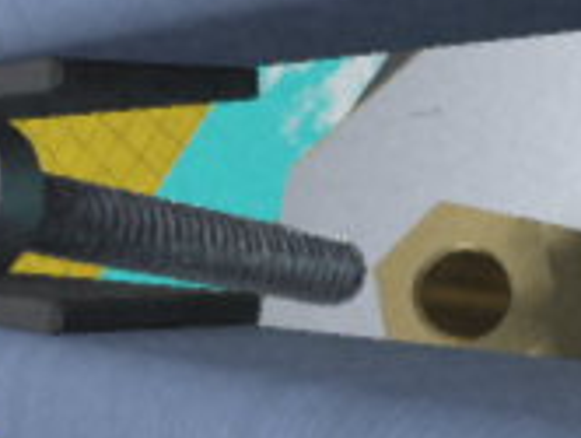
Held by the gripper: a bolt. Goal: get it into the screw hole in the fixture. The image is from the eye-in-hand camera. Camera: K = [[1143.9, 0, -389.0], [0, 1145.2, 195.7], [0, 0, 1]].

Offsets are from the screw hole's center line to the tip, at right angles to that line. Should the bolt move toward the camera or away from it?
toward
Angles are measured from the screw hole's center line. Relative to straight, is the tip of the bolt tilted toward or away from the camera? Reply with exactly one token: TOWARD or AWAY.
AWAY
